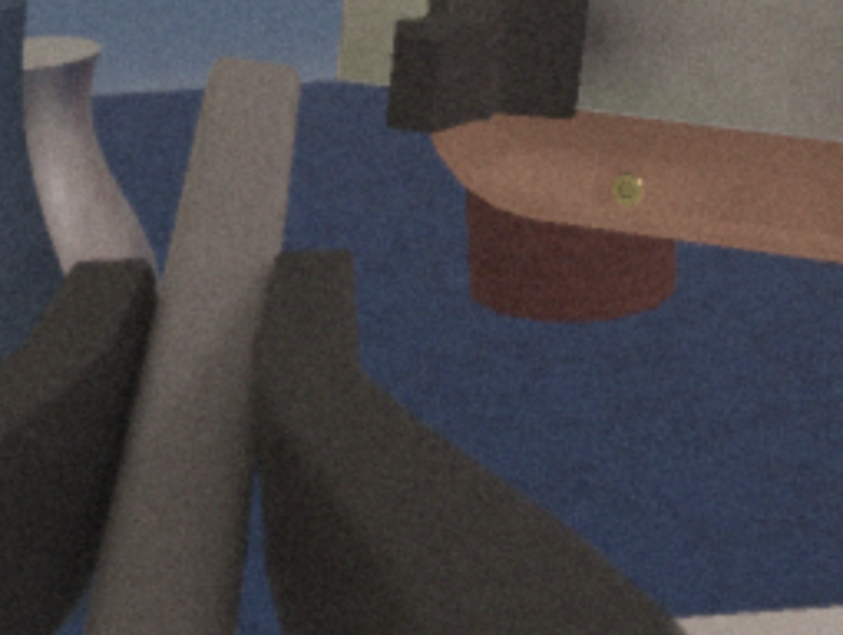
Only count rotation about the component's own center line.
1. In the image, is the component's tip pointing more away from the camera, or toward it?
away
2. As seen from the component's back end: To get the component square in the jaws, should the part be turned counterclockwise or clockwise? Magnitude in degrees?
counterclockwise, 12.0°
